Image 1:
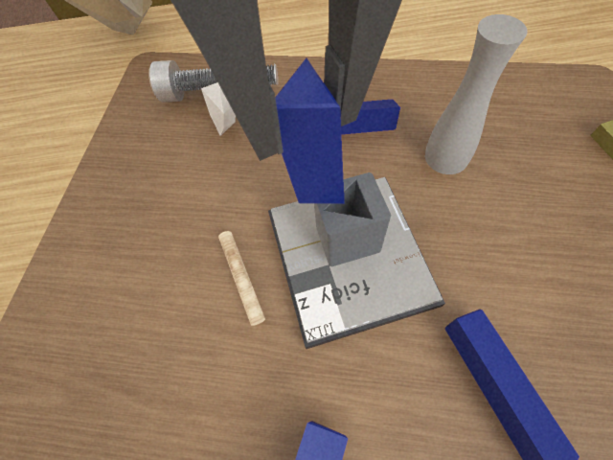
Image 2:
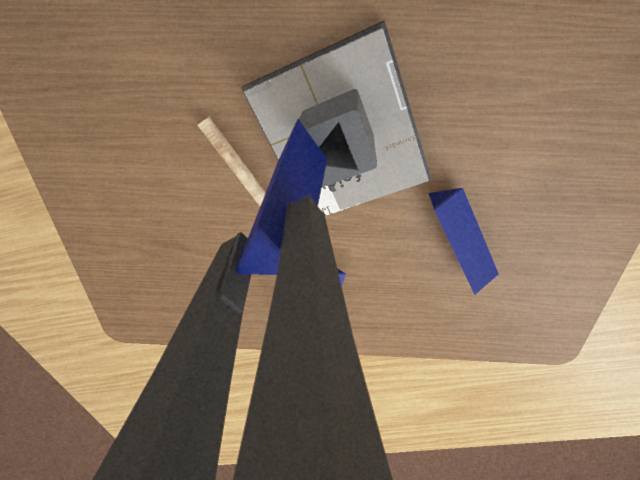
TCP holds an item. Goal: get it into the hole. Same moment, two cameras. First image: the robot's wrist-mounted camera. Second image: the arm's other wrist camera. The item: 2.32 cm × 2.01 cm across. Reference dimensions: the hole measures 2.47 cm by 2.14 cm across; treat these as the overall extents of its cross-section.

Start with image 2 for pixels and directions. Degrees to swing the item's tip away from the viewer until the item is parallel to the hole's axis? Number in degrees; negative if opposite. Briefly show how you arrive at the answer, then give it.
If it were straight, the item would be seen about 21° from end-on
It's seen about 29° from end-on
Its back end leans 29 - 21 = 8° away from the viewer, so its tip points toward the viewer
Answer: 8
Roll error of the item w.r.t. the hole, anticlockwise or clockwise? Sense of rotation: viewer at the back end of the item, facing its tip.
anticlockwise
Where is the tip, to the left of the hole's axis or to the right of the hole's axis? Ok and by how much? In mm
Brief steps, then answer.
Tip at (301, 145), hole at (334, 152)
Gap along the axis ≈ 2.2 mm
Pushed straight in, it lands at (302, 143)
Its miss has a component of 33.3 px to the left
Scale that way ≈ 2.17 px/mm
Offset = 33.3 / 2.17 = 15.3 mm
Answer: left, 15.3 mm
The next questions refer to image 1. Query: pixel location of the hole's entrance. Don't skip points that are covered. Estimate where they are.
(350, 202)
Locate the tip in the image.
(322, 192)
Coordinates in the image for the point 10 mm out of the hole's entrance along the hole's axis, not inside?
(351, 191)
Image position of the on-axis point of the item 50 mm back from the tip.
(312, 135)
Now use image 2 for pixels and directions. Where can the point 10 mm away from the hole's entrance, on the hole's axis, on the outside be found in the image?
(333, 160)
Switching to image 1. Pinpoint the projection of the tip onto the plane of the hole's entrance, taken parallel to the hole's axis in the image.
(322, 194)
